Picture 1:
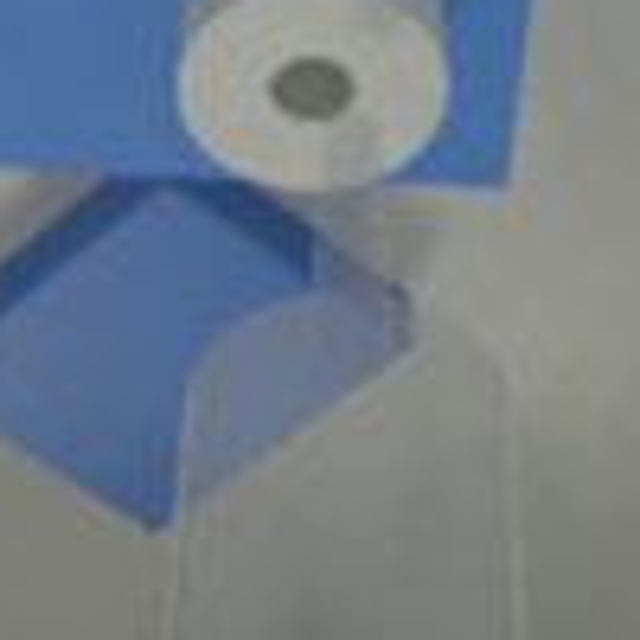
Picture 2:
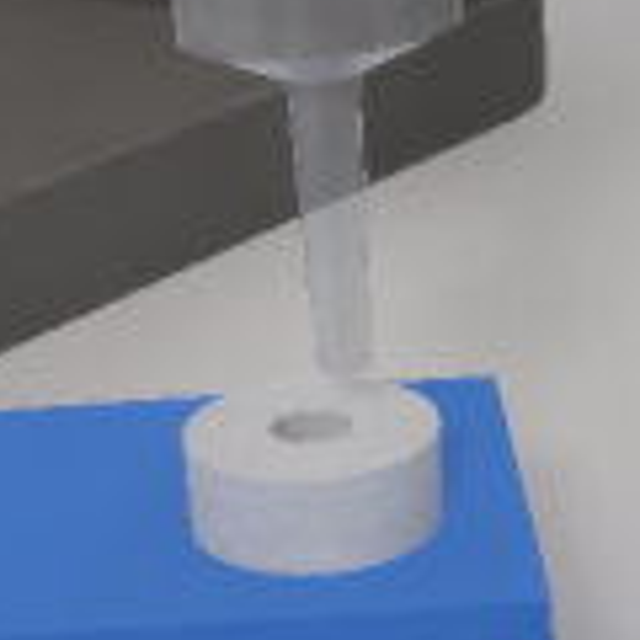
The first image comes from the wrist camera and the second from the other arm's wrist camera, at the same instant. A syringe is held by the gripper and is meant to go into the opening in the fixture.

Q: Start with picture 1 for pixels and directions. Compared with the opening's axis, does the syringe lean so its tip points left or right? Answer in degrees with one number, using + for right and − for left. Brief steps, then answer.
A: Tip at x=352, y=135
30 mm back along its center line: x=347, y=521
If it were straight, that would be at x=356, y=536
The difference has a component of 9.4 px left
At about 18.97 px/mm, that's 9.4 / 18.97 = 0.5 mm
Its rear end leans asin(0.5 / 30) = 1° that way, so its tip points right
Answer: 1
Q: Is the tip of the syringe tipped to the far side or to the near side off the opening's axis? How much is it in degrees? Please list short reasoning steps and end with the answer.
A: If it were straight, the syringe would be seen about 43° from end-on
It's seen about 41° from end-on
Its rear end leans 43 - 41 = 2° to the near side, so its tip points to the far side
Answer: 2° to the far side
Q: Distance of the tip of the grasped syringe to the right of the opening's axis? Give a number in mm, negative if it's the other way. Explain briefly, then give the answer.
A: Tip at x=352, y=135, opening at x=312, y=90
Gap along the axis ≈ 4.2 mm
Pushed straight in, it lands at x=351, y=90
Its miss has a component of 38.8 px right
Scale that way ≈ 15.38 px/mm
Offset = 38.8 / 15.38 = 2.5 mm
Answer: 2.5
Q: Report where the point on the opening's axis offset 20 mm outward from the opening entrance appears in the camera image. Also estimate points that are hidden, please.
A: x=310, y=328
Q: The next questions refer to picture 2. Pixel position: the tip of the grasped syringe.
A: x=344, y=366
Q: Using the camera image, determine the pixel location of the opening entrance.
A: x=310, y=426
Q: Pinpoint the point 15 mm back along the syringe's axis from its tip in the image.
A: x=327, y=146
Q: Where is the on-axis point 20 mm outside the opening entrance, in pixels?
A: x=292, y=139
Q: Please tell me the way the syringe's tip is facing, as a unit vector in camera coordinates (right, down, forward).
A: [0.10, 0.89, 0.44]
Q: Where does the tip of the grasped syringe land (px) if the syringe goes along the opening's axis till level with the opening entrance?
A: x=347, y=423
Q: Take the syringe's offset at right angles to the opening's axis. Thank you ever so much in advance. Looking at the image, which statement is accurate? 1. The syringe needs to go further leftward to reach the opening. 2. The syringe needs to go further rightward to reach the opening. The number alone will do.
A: 1
